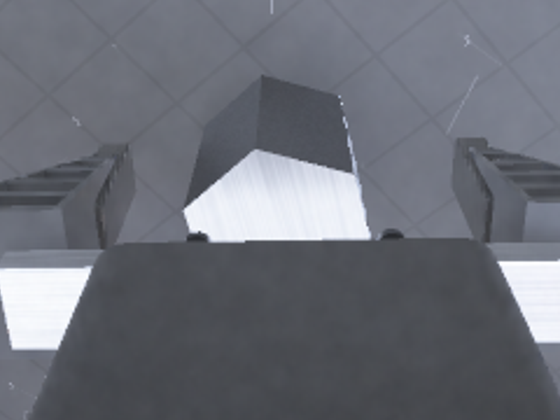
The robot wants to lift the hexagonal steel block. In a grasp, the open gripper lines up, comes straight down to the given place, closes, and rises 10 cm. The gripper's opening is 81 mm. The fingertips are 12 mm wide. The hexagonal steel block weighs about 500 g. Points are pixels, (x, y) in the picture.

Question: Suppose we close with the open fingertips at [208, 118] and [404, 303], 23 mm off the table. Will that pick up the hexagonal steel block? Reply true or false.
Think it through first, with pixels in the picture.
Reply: Way in: clear.
The fingers overlap it by 20 mm from their tips.
Width at the pads: 40 mm
Once gripped, the pads press on it head-on.
Weight: about 500 g
Center of mass: [280, 184], 0 mm horizontally from the middle of where it's gripped
The pads can hold that.
Answer: true
